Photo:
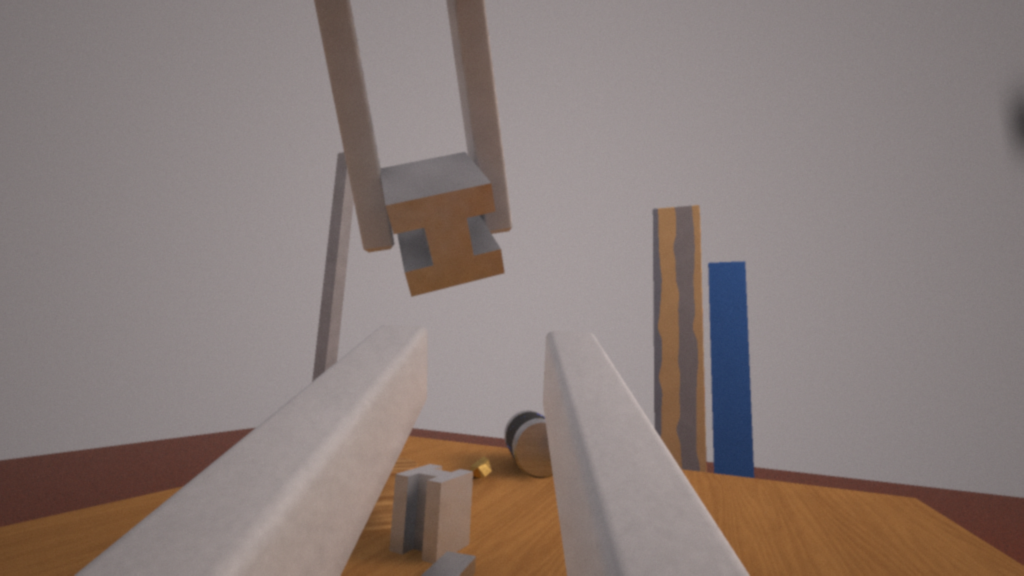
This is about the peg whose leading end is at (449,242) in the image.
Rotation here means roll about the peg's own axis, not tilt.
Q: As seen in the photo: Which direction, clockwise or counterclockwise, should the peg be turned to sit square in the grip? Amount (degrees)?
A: clockwise, 5°
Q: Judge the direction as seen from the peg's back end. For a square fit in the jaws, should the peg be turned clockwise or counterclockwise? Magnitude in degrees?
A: counterclockwise, 5°
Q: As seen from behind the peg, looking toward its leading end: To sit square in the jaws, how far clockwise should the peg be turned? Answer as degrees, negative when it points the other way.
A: -5
